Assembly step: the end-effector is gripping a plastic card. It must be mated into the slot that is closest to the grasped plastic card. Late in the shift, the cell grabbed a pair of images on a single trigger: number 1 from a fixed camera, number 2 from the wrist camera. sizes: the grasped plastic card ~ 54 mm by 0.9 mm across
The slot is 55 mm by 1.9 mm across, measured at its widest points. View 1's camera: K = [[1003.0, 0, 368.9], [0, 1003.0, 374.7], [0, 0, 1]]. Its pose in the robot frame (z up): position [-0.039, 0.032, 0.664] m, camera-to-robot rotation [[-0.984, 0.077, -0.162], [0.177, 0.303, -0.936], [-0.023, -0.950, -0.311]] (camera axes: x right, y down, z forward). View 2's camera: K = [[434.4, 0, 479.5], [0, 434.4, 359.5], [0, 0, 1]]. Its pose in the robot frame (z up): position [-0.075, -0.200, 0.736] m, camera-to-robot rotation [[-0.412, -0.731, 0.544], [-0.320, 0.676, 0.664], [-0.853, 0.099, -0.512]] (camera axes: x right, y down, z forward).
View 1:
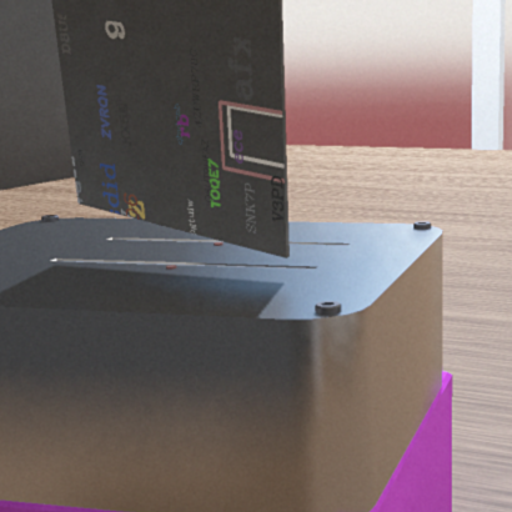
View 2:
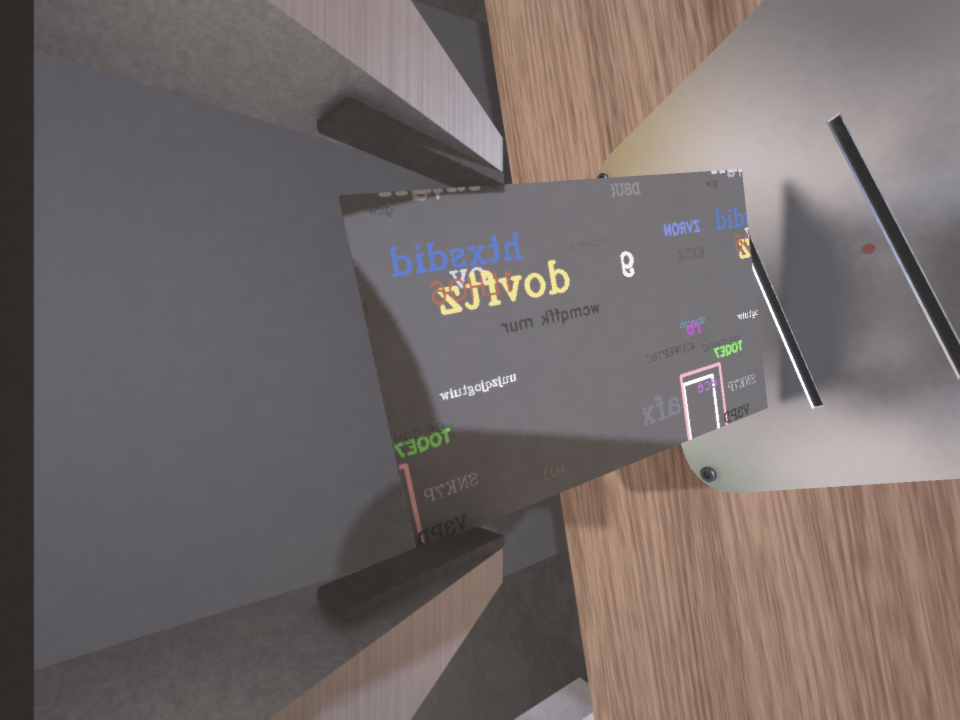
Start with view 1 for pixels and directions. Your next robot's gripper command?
Swing the plastic card's rear end 9.8° away from the camera, pivoting on its leading end. Turn it 19.3° counterclockwise, as seen from its rear end. Then push it straight in.
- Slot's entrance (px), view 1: [180, 263]
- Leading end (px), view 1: [176, 229]
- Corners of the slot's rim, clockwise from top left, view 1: [54, 260], [59, 259], [313, 266], [310, 268]
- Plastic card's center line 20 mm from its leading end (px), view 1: [168, 125]
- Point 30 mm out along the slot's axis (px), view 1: [167, 104]
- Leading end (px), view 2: [753, 292]
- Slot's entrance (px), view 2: [768, 292]
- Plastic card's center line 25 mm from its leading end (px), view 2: [674, 311]
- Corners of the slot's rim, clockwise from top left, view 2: [722, 196], [729, 191], [821, 403], [812, 405]
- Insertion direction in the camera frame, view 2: [0.85, -0.10, 0.51]
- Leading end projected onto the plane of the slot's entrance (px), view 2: [769, 291]
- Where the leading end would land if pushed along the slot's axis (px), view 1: [179, 263]
